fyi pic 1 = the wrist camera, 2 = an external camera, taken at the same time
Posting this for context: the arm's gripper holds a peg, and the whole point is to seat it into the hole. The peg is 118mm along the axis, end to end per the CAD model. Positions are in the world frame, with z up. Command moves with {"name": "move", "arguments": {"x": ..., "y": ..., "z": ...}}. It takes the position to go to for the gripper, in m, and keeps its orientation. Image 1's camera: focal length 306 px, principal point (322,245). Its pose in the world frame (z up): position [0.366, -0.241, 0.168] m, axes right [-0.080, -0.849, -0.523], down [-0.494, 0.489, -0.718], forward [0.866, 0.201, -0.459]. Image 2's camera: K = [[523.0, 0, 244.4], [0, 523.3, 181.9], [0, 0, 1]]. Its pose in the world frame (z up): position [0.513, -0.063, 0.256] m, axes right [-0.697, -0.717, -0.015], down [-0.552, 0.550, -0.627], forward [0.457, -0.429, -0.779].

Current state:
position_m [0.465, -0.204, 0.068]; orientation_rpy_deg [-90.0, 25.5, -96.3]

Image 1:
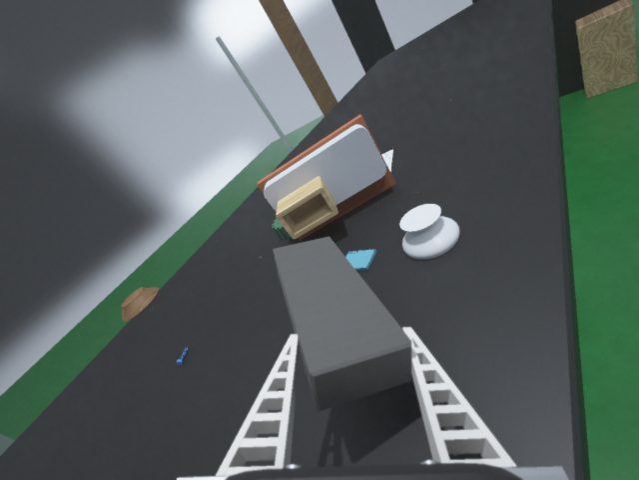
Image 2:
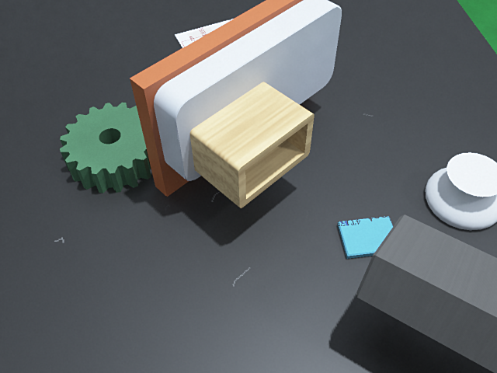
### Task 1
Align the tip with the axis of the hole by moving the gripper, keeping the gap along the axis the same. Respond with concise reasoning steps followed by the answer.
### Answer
Now at [0.465, -0.204, 0.068]
Move by [0.000, -0.006, 0.000]
x: 0.465 + 0.000 = 0.465
y: -0.204 - 0.006 = -0.210
z: 0.068 + 0.000 = 0.068
So: {"name": "move", "arguments": {"x": 0.465, "y": -0.210, "z": 0.068}}
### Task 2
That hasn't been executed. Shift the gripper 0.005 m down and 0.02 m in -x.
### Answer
{"name": "move", "arguments": {"x": 0.445, "y": -0.204, "z": 0.063}}
